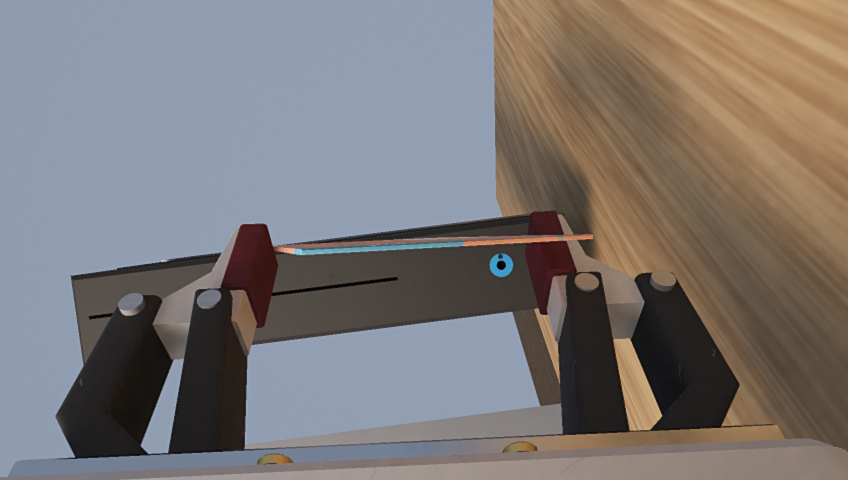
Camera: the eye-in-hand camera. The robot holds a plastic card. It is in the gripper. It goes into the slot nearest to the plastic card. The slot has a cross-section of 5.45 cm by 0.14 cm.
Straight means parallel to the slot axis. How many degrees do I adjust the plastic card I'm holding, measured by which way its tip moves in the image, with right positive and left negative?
19°

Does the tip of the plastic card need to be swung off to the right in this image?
Yes.

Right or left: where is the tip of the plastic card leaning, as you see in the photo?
left

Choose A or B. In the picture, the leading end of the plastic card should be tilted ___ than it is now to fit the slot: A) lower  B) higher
B

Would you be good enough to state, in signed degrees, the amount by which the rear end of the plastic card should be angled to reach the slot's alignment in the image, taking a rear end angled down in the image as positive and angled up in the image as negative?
+2°

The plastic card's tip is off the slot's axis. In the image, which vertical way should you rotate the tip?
Up

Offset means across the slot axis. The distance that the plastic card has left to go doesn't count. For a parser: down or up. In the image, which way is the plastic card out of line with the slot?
up

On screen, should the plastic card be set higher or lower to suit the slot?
lower

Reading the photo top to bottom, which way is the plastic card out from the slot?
Toward the top

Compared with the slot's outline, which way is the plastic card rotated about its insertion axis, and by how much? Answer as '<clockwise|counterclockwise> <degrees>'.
clockwise 5

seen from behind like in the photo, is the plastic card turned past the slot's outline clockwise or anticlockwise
clockwise

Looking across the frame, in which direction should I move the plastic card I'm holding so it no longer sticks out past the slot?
To the left.

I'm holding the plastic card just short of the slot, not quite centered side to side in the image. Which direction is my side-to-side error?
Rightward.
